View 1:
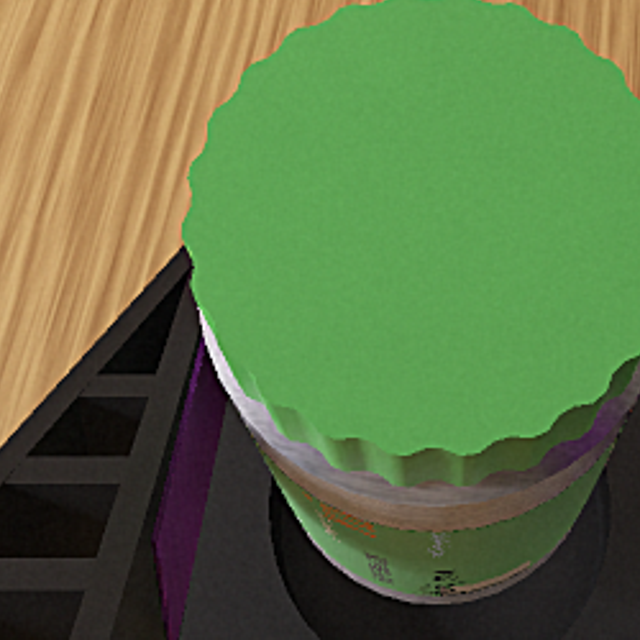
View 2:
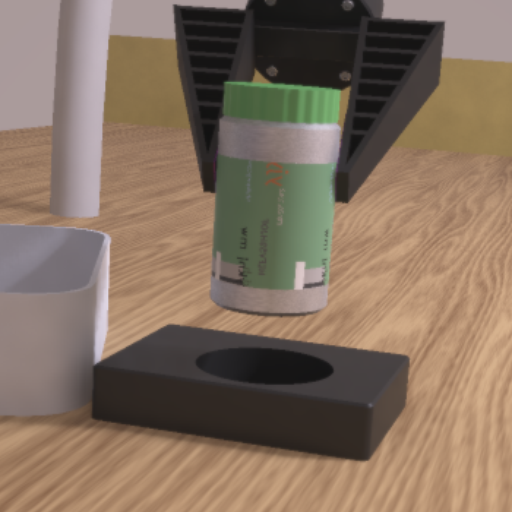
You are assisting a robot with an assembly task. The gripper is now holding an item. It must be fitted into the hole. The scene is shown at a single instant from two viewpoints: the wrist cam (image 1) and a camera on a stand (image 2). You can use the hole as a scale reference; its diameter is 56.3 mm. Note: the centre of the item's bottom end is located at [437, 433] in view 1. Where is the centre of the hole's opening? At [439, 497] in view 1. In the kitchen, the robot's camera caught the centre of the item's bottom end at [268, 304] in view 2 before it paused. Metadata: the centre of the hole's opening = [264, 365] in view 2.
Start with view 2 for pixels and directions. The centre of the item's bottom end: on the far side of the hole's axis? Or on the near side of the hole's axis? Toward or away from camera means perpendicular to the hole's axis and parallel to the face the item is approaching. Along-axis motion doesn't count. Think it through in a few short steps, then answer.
Lower end at [268, 304], hole at [264, 365]
Gap along the axis ≈ 26.1 mm
Pushed straight in, it lands at [264, 367]
Its miss has a component of 2.7 px to the near side
Scale that way ≈ 0.65 px/mm
Offset = 2.7 / 0.65 = 4.2 mm
=> near side

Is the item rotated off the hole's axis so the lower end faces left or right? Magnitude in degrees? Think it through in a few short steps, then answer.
Lower end at [268, 304]
50 mm back along its center line: [276, 178]
If it were straight, that would be at [276, 178]
The difference has a component of 0.4 px right
At about 2.58 px/mm, that's 0.4 / 2.58 = 0.2 mm
Its top leans asin(0.2 / 50) = 0° that way
=> 0°
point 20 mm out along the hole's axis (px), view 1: [439, 471]
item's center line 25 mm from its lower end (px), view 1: [436, 387]
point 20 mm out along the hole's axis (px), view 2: [267, 317]
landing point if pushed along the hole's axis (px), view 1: [437, 471]

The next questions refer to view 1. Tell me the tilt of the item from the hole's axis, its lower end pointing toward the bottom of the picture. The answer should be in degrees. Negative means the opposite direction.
0
